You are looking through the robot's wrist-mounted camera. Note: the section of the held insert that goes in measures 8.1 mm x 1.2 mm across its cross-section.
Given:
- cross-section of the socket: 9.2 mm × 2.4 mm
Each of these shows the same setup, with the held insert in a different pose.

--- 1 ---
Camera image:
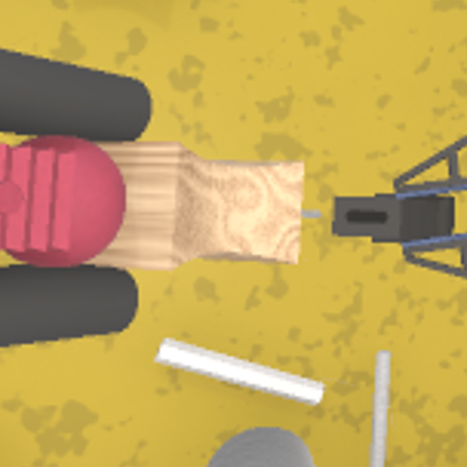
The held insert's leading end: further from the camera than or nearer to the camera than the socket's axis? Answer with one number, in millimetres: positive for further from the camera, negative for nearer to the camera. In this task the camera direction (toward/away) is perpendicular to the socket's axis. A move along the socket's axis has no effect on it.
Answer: 0.0

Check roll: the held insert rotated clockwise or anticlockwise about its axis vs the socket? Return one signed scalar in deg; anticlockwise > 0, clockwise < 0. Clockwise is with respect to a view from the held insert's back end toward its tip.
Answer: 0.0

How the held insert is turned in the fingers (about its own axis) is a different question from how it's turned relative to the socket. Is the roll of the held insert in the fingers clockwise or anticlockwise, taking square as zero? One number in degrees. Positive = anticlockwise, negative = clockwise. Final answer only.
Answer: 0.0

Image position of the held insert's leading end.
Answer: [301, 213]

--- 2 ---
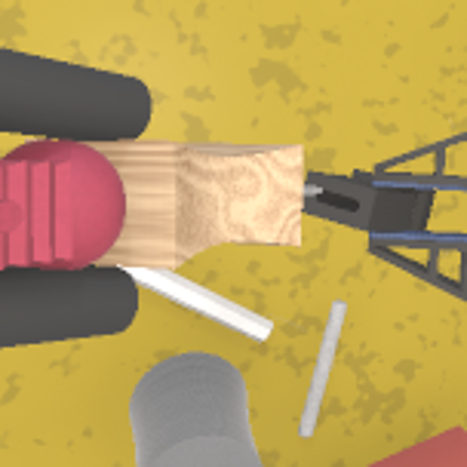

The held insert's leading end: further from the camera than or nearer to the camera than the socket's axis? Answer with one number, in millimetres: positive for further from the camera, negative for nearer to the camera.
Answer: -0.7

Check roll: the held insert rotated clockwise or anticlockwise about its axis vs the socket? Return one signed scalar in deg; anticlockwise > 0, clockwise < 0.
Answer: 12.9

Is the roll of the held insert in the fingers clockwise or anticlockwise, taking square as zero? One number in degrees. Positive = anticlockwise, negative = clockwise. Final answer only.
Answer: -0.1

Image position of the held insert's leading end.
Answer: [302, 189]

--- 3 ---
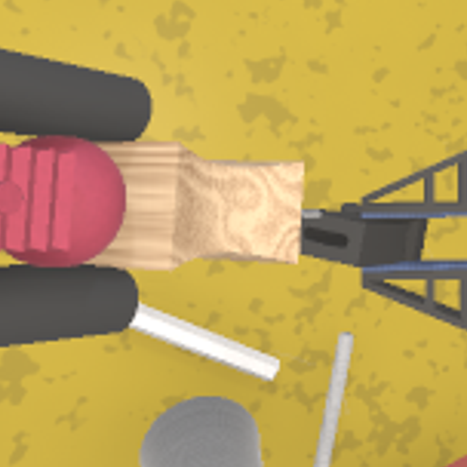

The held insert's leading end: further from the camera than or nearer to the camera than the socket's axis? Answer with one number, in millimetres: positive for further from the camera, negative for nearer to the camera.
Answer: -0.6

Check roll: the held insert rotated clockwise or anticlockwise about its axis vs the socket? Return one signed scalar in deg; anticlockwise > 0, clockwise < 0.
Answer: 8.6

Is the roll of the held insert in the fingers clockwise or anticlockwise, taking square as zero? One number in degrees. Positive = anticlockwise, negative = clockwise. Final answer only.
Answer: 0.0

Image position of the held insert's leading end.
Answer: [301, 213]

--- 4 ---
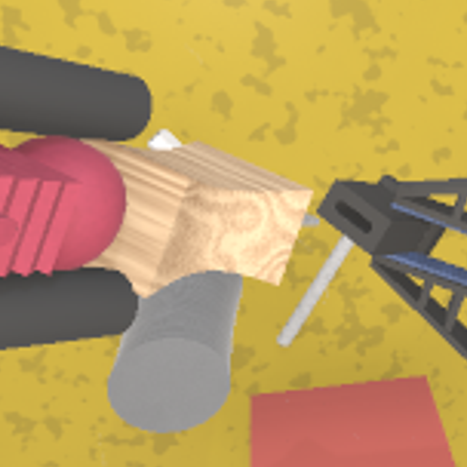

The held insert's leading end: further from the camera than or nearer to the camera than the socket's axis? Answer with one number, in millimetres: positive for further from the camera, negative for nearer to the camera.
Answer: -1.4

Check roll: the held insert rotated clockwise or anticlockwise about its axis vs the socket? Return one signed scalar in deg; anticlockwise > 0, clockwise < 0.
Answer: 13.3

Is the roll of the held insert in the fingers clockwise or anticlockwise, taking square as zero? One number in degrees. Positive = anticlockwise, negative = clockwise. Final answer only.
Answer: -19.1

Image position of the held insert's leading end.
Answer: [301, 214]

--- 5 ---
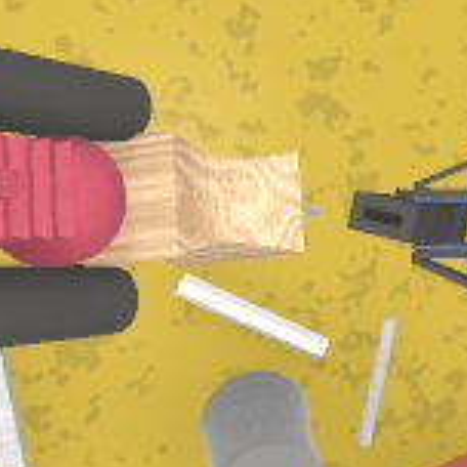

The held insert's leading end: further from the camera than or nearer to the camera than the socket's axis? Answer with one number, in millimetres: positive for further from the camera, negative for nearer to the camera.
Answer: -0.2

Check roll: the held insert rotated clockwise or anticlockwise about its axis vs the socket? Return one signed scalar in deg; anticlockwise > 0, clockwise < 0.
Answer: 18.1

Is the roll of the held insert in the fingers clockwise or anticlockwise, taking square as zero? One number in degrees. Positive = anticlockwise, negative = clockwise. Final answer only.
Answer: 8.1

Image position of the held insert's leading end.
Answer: [301, 213]

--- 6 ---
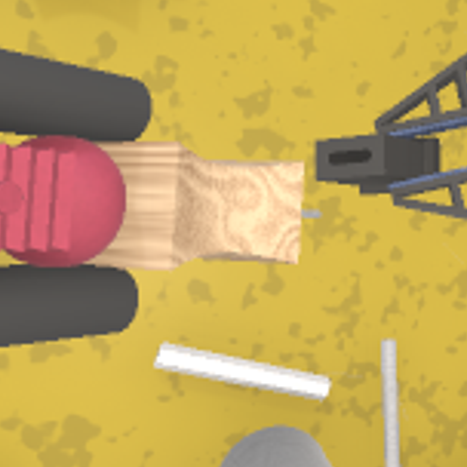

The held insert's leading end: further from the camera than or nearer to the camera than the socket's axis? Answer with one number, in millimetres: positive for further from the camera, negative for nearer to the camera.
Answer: -2.4

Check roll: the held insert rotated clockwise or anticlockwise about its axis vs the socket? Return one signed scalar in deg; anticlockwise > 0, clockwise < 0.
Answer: -6.1

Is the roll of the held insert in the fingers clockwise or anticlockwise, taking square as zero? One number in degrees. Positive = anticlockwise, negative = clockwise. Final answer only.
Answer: 0.0

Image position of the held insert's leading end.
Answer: [301, 213]

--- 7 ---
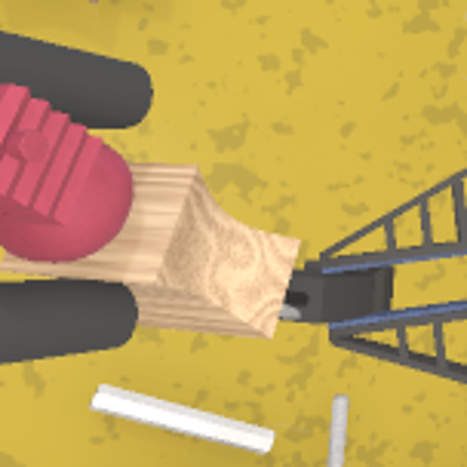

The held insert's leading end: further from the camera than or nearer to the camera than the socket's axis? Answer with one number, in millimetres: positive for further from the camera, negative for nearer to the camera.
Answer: -2.7

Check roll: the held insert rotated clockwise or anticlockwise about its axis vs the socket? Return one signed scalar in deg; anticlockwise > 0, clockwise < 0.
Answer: 0.6

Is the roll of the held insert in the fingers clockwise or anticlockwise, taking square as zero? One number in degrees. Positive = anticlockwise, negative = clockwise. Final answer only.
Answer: -1.3

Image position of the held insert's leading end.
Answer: [279, 313]
